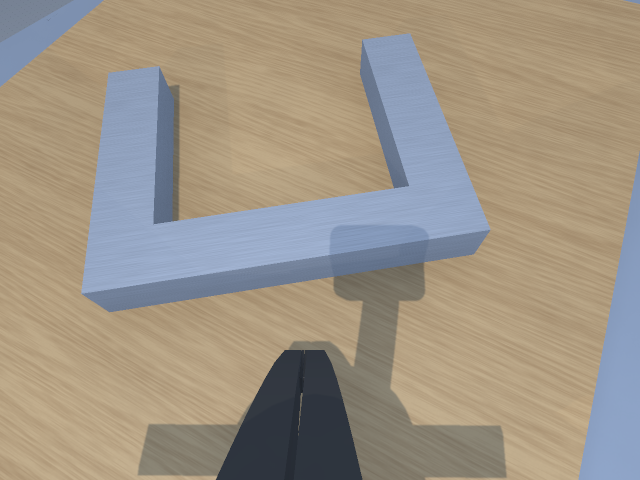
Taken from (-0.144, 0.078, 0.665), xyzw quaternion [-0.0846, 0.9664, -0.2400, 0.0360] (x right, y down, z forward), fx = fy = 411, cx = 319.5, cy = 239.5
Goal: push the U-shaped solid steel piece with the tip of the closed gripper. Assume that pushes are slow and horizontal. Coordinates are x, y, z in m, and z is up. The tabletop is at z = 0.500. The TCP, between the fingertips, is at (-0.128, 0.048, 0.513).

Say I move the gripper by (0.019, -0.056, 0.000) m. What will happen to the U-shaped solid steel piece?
It slides along with almost no turn.
